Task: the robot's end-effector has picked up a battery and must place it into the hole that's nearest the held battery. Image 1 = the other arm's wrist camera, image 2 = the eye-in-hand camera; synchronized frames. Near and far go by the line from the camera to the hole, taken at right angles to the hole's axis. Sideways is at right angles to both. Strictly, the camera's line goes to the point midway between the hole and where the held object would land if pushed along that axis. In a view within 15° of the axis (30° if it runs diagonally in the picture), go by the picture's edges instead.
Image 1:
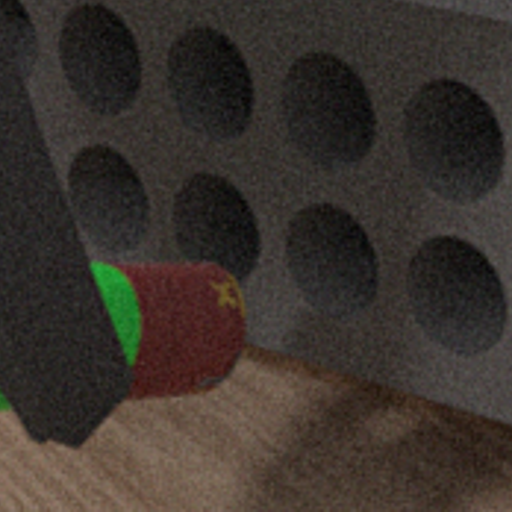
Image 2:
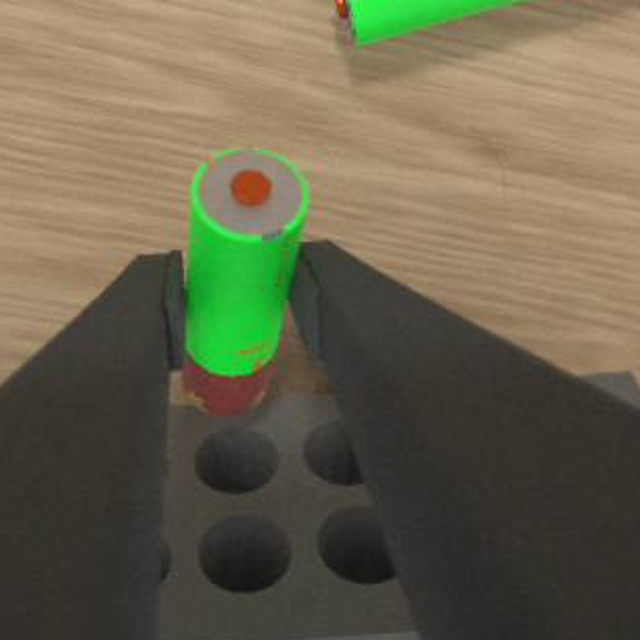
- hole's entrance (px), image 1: (331, 261)
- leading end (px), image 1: (203, 328)
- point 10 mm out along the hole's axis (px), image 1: (271, 292)
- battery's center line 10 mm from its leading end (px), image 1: (128, 331)
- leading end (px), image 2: (224, 376)
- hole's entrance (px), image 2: (236, 459)
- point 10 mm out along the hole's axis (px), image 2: (233, 420)
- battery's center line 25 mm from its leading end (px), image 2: (235, 297)
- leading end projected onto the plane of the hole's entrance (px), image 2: (231, 462)
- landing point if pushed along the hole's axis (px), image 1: (337, 259)
